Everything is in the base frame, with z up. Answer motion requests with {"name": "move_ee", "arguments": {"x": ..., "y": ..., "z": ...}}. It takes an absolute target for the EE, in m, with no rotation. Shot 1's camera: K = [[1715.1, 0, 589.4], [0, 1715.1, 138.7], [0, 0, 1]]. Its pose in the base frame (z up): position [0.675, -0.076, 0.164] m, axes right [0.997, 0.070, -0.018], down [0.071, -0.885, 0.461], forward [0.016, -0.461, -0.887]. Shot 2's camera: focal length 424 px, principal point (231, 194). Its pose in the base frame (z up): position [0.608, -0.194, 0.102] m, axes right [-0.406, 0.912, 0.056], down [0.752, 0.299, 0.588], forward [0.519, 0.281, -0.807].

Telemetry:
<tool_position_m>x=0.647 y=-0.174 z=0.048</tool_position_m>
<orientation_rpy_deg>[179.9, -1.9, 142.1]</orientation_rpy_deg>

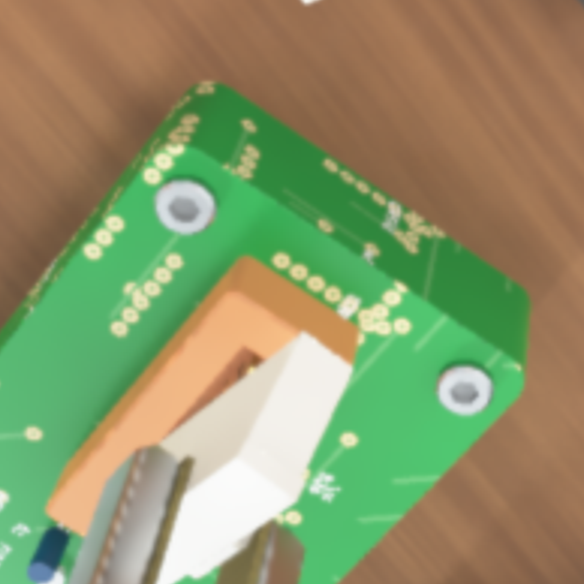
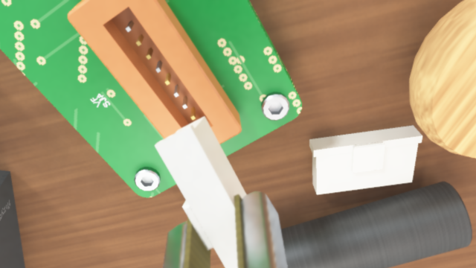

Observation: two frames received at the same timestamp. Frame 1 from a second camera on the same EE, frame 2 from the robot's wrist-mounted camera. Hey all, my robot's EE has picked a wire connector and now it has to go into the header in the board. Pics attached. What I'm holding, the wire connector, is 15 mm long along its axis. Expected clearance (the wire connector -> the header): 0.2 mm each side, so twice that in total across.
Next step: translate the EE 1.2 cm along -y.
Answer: {"name": "move_ee", "arguments": {"x": 0.647, "y": -0.186, "z": 0.048}}
